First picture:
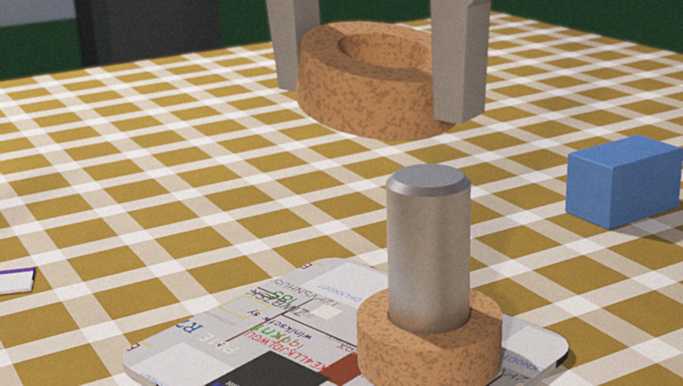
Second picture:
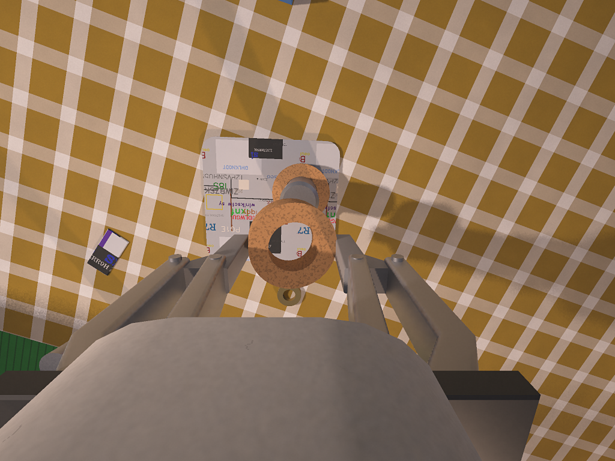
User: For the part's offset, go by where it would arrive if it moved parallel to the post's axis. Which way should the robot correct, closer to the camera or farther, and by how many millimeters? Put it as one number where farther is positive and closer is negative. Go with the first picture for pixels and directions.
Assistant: +10 mm

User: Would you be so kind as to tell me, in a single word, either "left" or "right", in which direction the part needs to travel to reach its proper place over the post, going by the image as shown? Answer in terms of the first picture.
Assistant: right

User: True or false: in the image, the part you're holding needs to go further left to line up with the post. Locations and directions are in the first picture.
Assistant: False

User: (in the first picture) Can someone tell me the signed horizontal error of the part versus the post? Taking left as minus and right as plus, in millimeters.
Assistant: -13 mm

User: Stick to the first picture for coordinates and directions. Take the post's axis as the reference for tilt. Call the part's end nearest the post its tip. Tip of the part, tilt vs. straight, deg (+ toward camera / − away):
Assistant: -7°

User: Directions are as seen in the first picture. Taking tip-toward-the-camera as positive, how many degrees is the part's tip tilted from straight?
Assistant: -7 degrees

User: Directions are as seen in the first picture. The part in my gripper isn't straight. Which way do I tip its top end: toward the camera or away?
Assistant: Away from the camera.

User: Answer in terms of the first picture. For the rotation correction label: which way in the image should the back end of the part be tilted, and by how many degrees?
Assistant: Left, 9°

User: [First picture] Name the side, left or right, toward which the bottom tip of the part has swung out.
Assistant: left

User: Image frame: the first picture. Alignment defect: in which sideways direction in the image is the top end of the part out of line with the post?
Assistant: Right
